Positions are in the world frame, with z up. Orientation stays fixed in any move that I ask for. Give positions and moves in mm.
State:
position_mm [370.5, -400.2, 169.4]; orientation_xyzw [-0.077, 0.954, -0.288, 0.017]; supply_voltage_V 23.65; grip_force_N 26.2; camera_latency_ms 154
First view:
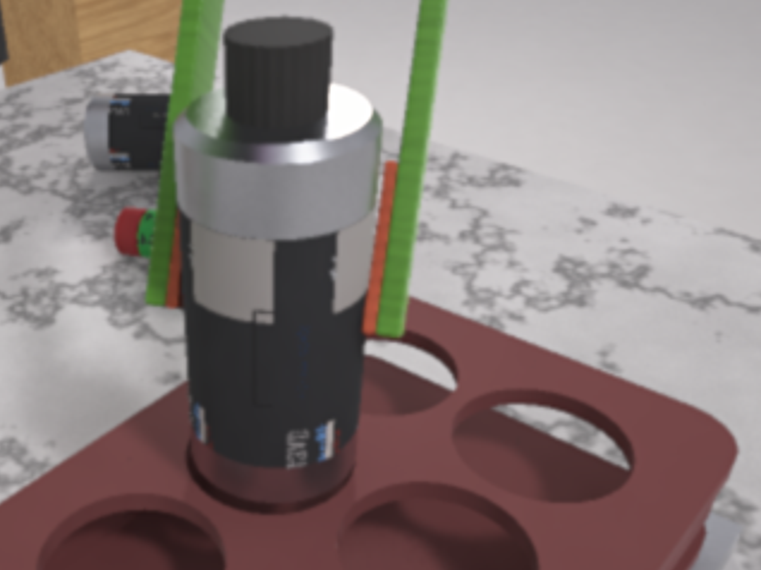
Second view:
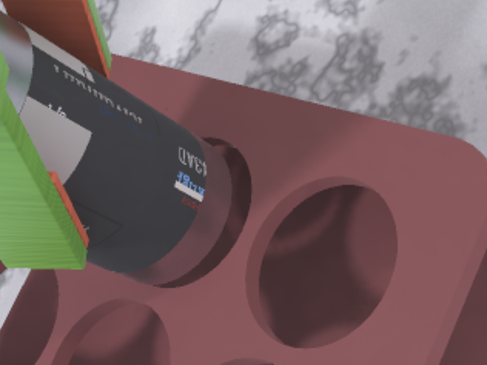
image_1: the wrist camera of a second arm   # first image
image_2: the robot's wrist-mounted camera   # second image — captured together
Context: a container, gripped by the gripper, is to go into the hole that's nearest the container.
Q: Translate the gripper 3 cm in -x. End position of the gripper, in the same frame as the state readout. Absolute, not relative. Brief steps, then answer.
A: Now at [370.5, -400.2, 169.4]
Move by [-30.0, 0.0, 0.0]
x: 370.5 - 30.0 = 340.5
y: -400.2 + 0.0 = -400.2
z: 169.4 + 0.0 = 169.4
Final answer: [340.5, -400.2, 169.4]
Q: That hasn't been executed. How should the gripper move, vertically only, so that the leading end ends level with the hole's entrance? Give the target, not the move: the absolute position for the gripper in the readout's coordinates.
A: [370.5, -400.2, 167.6]
